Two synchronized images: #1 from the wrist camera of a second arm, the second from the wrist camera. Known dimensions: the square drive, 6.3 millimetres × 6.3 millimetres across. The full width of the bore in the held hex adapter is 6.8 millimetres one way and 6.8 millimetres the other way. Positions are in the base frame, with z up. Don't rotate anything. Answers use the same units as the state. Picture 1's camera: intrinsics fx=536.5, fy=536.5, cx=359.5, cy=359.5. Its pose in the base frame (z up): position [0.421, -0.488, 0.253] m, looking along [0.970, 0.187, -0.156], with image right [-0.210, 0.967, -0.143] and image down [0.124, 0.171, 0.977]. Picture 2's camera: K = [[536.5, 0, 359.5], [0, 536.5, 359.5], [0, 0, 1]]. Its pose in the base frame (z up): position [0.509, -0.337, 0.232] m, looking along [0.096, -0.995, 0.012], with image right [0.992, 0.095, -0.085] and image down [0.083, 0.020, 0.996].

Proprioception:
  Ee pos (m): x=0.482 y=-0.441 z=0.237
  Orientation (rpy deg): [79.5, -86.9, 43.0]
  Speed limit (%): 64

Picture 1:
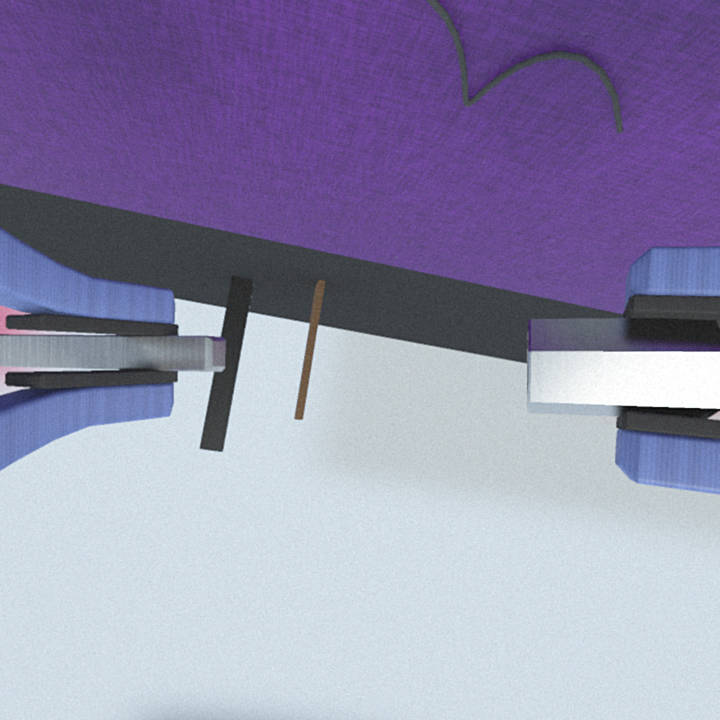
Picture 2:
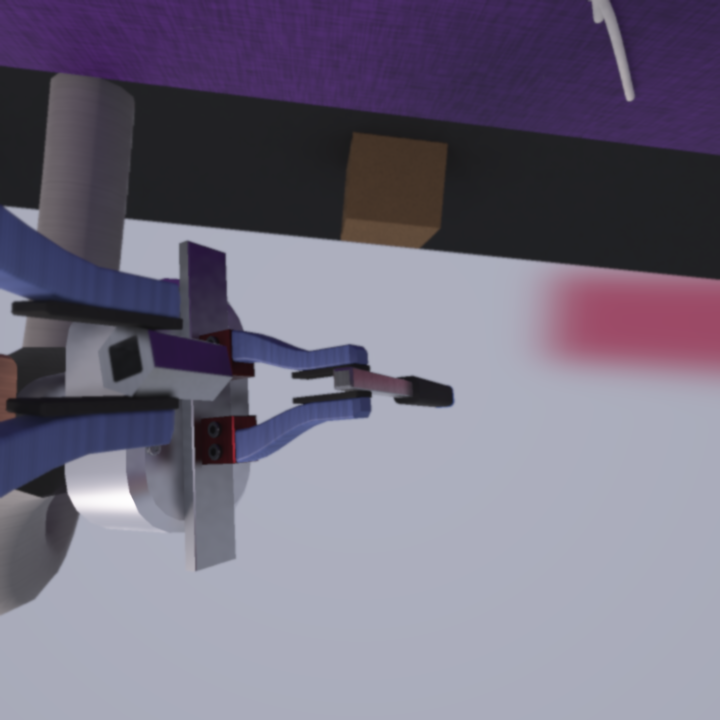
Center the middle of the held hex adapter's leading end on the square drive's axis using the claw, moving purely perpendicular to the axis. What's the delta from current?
x=0.008 y=0.004 z=-0.003

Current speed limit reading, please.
64%

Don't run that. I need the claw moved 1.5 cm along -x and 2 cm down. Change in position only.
x=-0.015 y=0.000 z=-0.020
